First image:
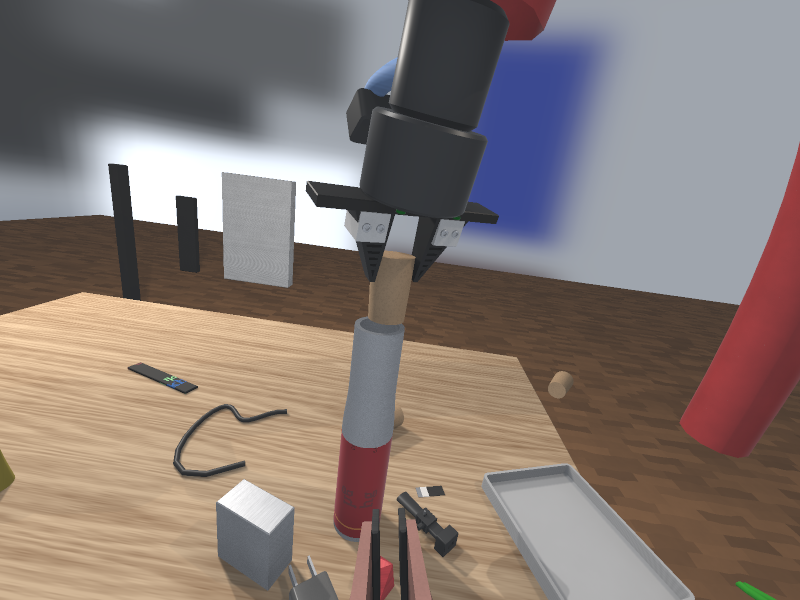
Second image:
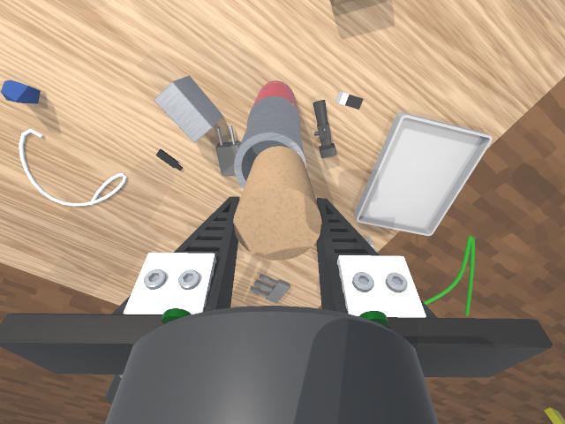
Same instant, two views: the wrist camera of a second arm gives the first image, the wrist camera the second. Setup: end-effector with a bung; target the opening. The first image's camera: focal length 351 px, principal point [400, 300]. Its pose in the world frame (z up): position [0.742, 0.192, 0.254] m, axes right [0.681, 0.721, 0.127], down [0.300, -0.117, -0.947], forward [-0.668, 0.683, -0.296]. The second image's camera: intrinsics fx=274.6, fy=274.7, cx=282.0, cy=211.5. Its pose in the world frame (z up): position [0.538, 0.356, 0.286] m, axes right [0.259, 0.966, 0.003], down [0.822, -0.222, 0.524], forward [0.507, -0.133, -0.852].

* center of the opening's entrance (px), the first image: [379, 325]
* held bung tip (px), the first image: [386, 318]
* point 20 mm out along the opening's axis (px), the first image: [383, 296]
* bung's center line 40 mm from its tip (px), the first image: [393, 258]
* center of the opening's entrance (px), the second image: [270, 168]
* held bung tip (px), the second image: [278, 172]
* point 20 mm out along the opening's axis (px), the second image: [268, 188]
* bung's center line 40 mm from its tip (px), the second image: [277, 221]
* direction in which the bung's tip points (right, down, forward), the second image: [0.00, -0.51, 0.86]
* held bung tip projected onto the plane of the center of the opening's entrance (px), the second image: [278, 168]
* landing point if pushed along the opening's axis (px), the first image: [385, 324]

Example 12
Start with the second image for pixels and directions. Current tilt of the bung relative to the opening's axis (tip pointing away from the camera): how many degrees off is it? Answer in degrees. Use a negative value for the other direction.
+0.6

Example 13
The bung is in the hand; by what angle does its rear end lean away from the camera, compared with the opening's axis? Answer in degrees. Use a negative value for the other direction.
-0.6

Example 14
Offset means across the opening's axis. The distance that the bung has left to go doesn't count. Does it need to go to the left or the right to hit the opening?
left

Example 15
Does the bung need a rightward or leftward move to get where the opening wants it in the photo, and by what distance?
Leftward, 4.0 mm

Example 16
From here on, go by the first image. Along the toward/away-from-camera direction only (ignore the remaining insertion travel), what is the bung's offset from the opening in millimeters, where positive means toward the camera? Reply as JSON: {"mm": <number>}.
{"mm": -1.9}
